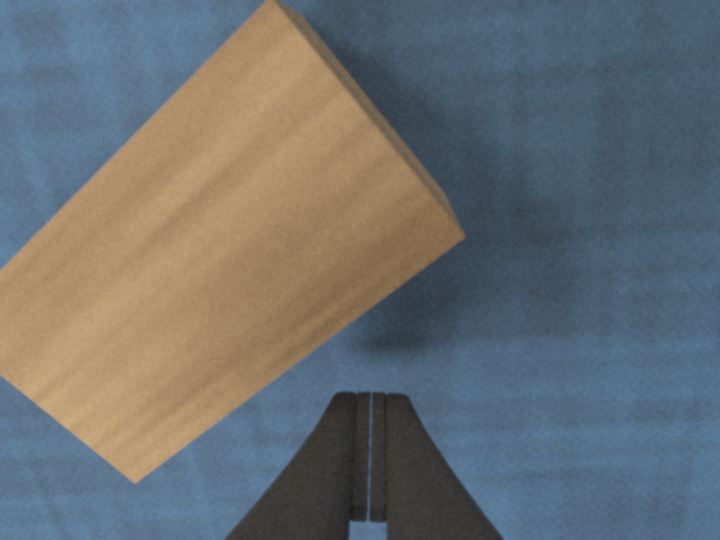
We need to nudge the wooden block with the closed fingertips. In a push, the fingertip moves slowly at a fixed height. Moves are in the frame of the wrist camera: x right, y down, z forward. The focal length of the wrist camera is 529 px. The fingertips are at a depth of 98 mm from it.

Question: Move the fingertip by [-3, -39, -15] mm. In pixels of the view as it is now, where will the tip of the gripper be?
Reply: [352, 170]

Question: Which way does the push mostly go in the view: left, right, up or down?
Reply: up

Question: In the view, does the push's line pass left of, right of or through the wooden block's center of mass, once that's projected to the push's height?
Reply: Right of it

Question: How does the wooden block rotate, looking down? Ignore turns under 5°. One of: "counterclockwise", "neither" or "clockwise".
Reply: counterclockwise
